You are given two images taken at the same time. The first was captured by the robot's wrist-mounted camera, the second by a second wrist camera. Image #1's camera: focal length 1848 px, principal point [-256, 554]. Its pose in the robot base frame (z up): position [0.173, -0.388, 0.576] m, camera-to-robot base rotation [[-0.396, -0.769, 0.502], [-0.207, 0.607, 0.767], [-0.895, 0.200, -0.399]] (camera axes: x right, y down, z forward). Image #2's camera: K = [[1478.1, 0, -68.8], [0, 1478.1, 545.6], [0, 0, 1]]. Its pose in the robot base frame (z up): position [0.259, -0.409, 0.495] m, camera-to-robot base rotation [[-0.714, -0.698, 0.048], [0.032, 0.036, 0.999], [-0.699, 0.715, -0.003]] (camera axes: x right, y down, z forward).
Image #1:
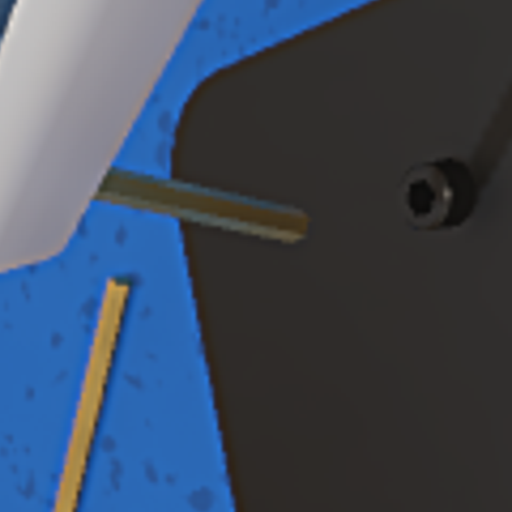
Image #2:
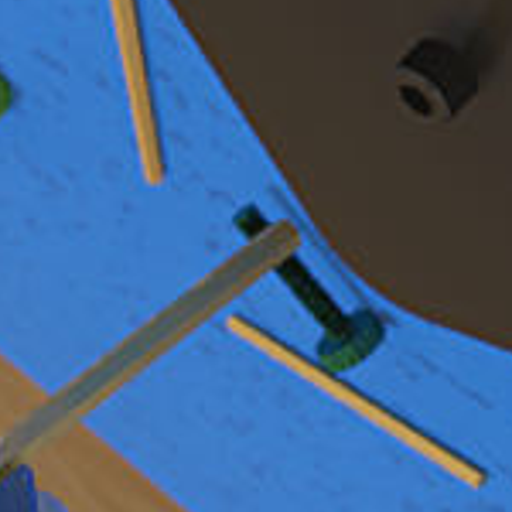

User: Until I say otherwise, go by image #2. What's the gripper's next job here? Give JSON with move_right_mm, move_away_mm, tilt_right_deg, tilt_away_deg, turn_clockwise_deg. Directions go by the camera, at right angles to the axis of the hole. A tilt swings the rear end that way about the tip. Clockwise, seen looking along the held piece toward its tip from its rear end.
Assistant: {"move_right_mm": -0.2, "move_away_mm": -0.9, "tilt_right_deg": 7, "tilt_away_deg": 16, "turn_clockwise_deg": 14}
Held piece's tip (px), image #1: [297, 226]
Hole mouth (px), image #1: [420, 197]
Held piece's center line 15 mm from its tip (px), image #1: [181, 200]
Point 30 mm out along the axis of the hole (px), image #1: [169, 239]
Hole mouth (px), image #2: [415, 100]
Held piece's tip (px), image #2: [290, 231]
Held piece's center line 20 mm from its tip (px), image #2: [118, 366]
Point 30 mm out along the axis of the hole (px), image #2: [164, 357]
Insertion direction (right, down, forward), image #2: [0.70, -0.72, 0.00]
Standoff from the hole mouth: 14.9 mm
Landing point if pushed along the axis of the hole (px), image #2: [413, 105]
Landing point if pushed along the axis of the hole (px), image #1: [417, 206]
